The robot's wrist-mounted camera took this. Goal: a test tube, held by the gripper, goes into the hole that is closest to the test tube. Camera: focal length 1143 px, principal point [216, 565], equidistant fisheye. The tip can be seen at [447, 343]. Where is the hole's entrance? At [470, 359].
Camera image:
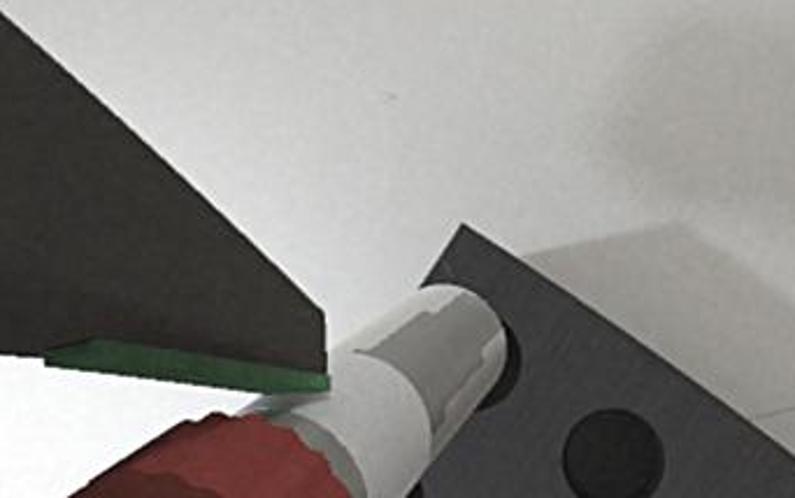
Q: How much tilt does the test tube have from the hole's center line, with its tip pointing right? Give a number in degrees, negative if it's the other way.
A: 6
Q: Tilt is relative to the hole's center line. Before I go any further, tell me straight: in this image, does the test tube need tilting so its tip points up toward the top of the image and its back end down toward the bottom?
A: No
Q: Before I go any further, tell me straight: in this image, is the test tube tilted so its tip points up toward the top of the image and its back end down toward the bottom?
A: Yes
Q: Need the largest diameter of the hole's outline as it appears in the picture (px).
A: 103 px
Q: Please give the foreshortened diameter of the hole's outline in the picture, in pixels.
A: 102 px
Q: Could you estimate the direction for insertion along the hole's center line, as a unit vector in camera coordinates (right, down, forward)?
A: [0.32, -0.12, 0.94]
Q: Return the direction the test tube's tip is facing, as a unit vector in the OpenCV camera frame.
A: [0.41, -0.39, 0.82]
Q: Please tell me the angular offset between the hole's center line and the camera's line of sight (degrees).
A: 7°
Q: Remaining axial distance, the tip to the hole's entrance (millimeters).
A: Unclear when looking along the axis: probably 27 to 48 mm. A side view would settle it.
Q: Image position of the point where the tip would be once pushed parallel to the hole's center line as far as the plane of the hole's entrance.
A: [478, 360]
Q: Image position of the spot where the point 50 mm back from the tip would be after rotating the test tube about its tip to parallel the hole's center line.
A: [379, 307]
